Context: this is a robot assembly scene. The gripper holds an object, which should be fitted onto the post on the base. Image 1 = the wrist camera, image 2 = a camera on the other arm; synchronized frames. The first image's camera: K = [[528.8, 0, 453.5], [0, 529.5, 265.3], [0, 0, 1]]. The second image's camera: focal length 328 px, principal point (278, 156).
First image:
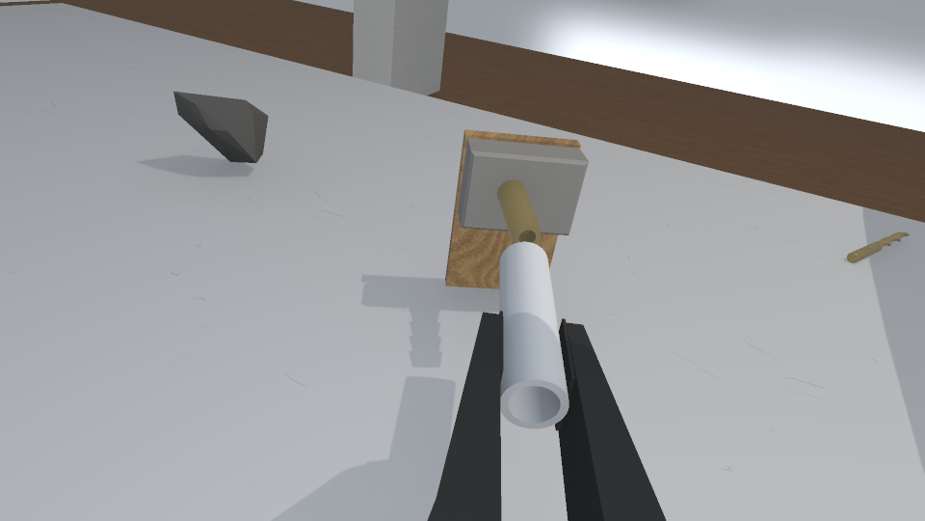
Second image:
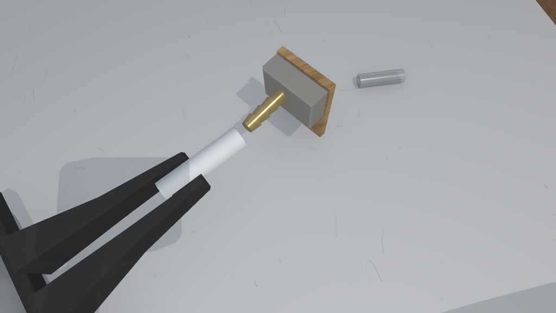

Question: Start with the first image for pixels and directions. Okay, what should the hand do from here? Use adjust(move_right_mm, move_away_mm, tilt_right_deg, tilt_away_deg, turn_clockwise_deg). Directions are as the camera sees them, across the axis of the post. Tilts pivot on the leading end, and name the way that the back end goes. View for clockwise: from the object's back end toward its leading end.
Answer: adjust(2.7, -3.3, 7, 4, 0)
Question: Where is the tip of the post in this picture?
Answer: (527, 237)
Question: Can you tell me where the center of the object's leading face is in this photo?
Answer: (523, 262)
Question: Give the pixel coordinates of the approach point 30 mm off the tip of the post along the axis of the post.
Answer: (555, 315)
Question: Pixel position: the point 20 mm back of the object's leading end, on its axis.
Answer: (527, 313)
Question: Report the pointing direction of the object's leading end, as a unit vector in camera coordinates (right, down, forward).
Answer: [0.07, -0.53, 0.85]
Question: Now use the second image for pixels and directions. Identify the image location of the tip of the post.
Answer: (246, 127)
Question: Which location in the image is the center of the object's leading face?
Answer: (239, 136)
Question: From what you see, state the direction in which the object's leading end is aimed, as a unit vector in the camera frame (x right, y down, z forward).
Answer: [0.77, -0.60, 0.21]
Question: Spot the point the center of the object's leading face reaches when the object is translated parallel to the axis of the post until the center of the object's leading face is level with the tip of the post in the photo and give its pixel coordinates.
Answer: (246, 130)
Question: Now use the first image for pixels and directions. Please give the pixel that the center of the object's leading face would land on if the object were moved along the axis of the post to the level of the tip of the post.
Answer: (520, 252)
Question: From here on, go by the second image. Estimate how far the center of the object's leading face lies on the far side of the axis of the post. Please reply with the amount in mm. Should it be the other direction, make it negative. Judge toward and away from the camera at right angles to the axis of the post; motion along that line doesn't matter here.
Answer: 4.2
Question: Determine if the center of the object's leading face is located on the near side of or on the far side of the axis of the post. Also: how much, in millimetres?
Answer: Far side, 4.2 mm
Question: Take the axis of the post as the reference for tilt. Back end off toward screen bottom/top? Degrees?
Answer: Toward screen top, 7.3°
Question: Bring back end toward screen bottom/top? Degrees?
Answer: Toward screen bottom, 7.3°
